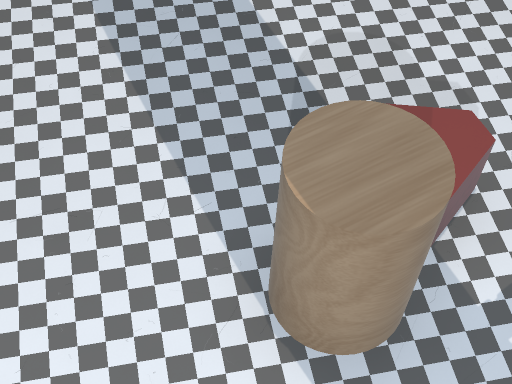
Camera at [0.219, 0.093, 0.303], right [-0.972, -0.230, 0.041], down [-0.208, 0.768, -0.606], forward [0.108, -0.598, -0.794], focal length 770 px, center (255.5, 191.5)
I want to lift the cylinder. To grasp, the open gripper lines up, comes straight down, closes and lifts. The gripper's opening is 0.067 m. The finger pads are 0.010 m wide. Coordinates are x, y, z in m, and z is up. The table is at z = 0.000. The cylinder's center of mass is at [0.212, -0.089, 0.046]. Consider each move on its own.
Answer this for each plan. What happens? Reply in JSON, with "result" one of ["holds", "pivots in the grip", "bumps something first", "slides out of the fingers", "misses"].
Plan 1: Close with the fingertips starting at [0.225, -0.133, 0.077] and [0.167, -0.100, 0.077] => {"result": "slides out of the fingers"}
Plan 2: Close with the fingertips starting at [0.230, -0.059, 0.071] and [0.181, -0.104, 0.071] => {"result": "holds"}
